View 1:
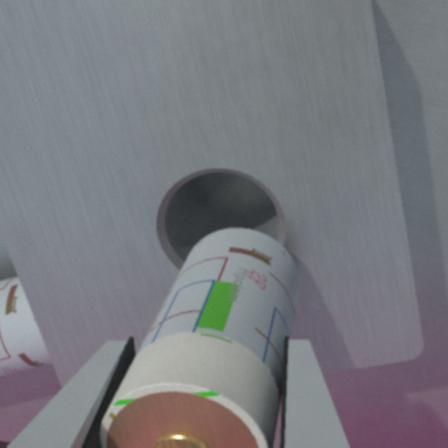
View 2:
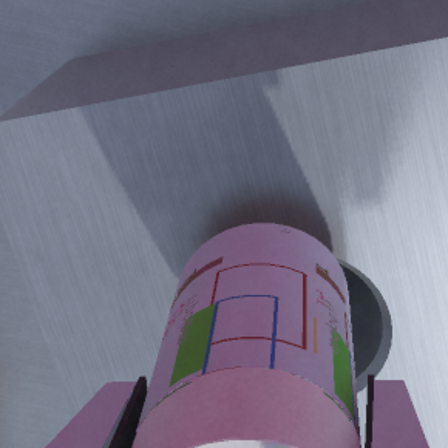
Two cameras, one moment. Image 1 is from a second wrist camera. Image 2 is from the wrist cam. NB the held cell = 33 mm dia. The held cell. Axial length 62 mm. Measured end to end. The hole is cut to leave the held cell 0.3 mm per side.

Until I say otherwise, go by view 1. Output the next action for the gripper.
Tilt the held cell's back end 5 degrees to the right, pivoting on its tip. Move the held cell 9 mm to the left and 10 mm toward the viewer. Then push it straight in.
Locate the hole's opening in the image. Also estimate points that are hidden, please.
[221, 228]
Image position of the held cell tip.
[241, 279]
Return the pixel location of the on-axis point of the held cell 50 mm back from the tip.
[197, 411]
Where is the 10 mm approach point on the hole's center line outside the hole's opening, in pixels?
[216, 245]
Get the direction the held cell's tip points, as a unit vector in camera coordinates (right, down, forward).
[0.09, -0.33, 0.94]
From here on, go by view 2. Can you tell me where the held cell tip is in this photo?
[263, 299]
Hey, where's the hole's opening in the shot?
[301, 332]
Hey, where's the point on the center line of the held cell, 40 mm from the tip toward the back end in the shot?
[250, 437]
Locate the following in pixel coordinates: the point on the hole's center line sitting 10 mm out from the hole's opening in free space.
[296, 361]
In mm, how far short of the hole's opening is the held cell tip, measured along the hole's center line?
7 mm
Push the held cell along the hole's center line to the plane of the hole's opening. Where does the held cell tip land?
[268, 279]
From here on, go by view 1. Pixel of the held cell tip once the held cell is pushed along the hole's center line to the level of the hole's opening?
[244, 265]
